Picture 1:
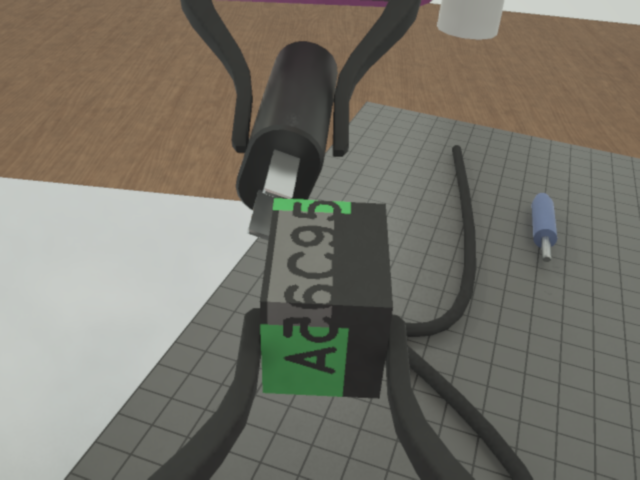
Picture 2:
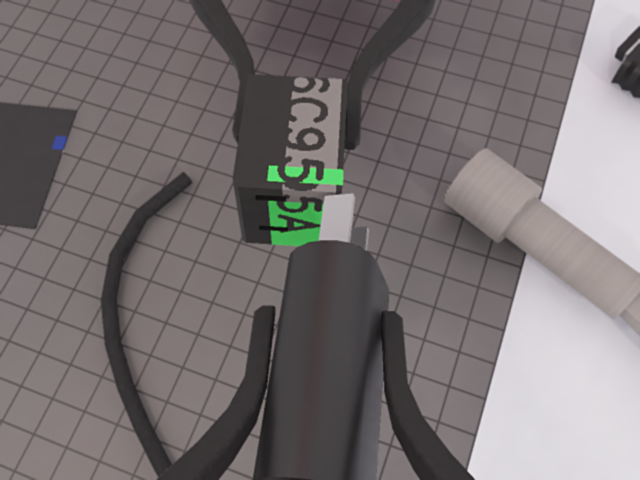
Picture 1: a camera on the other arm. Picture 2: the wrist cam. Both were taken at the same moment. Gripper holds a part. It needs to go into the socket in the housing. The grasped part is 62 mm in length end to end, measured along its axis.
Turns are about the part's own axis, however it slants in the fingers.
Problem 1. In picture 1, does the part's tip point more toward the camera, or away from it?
toward
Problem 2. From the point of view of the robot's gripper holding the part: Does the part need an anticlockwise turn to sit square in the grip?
no
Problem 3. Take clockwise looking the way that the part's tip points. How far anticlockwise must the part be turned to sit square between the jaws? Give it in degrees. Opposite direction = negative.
-18
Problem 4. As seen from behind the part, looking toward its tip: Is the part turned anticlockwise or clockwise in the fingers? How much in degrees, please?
anticlockwise, 18 deg
